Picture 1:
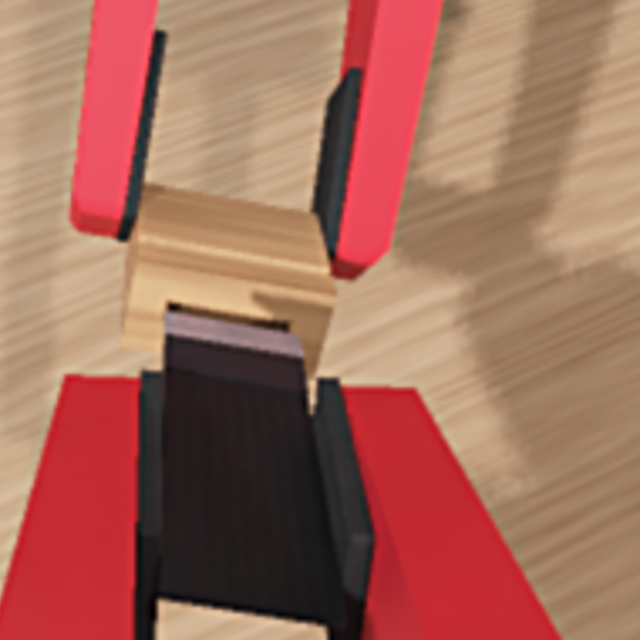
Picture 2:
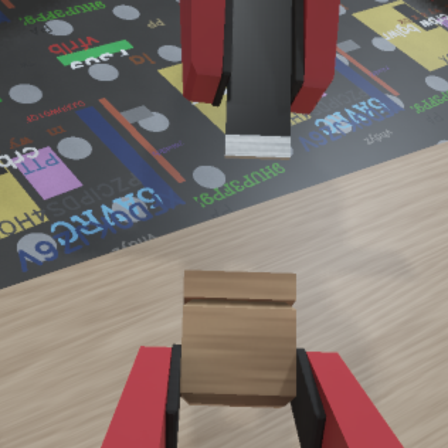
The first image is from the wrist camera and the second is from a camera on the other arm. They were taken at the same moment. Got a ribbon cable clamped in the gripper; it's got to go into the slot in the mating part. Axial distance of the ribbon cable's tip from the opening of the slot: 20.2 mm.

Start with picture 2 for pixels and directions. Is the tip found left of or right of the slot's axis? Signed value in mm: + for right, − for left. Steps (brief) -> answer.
Tip at (257, 157), slot at (238, 278)
Gap along the axis ≈ 20.2 mm
Pushed straight in, it lands at (255, 265)
Its miss has a component of 17.3 px right
Scale that way ≈ 5.51 px/mm
Offset = 17.3 / 5.51 = 3.1 mm
So: 3.1
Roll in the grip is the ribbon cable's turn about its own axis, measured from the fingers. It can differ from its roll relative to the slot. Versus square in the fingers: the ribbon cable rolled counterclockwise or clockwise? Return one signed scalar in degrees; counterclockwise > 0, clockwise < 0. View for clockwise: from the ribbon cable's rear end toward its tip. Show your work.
Across its tip, its midline runs from (224, 156) to (289, 158)
Square in the fingers, that would run from (225, 154) to (288, 161)
So it's rolled about 8° clockwise
So: -8
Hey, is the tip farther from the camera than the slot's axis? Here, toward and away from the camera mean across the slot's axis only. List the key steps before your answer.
Picture 2: tip at (257, 157), slot at (238, 278)
Picture 1: tip at (231, 328), slot at (227, 321)
Let g be the gap along the axis, d the offset away from picture 2's camera, and s the offset to the right in picture 2
s ≈ 3.1 mm
In picture 2 it looks 21.7 mm out along the axis: 0.96 g - 0.27 d = 21.7
In picture 1 it looks 0.6 mm out along the axis: 0.44 g + 0.83 d - 0.33 s = 0.6
Solving: g = 20.1 mm, d = -8.7 mm
So: no
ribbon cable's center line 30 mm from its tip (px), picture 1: (247, 528)
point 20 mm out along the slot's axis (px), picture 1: (236, 421)
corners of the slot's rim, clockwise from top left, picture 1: (168, 302), (290, 324), (286, 340), (164, 319)
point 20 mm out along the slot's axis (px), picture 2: (240, 179)
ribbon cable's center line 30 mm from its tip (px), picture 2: (260, 9)
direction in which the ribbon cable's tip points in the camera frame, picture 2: [-0.04, 0.99, -0.16]
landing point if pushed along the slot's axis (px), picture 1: (223, 237)
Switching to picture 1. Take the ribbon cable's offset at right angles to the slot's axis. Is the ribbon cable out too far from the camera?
No
